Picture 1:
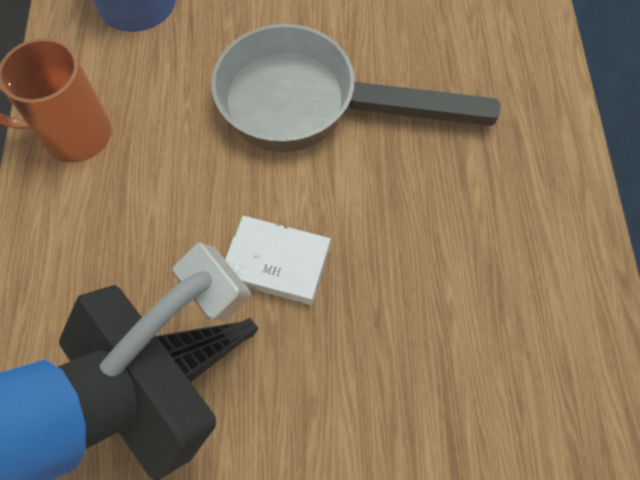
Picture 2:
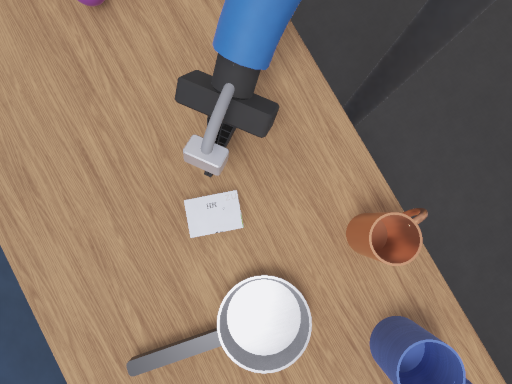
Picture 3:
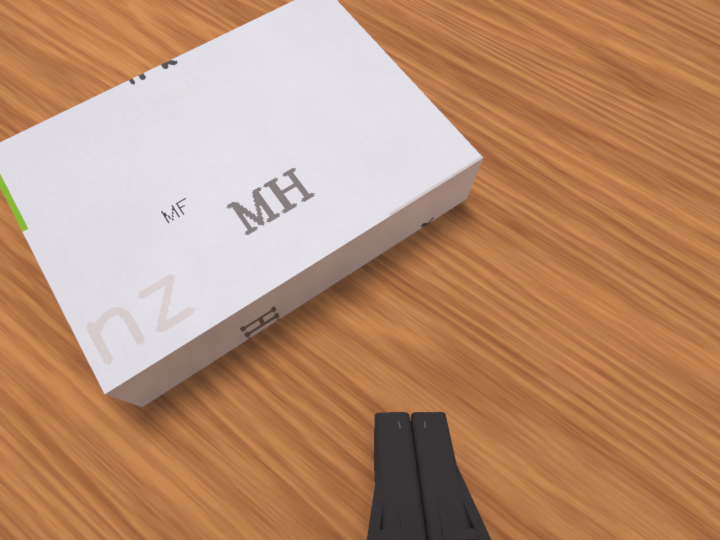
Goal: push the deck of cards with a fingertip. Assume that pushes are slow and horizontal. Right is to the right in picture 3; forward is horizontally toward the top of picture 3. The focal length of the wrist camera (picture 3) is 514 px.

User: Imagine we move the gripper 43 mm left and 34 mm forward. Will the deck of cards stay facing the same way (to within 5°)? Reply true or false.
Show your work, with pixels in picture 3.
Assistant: The push goes from (408, 435) to (193, 261).
In picture 3, it goes mostly left.
The center of mass is at (241, 176). Projected to the push's height, it's at (244, 184).
The push's line passes below the center of mass.
Pushing left, below the center of mass, turns it clockwise.
Answer: false

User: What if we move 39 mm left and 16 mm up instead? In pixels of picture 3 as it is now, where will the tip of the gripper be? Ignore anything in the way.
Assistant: (162, 427)
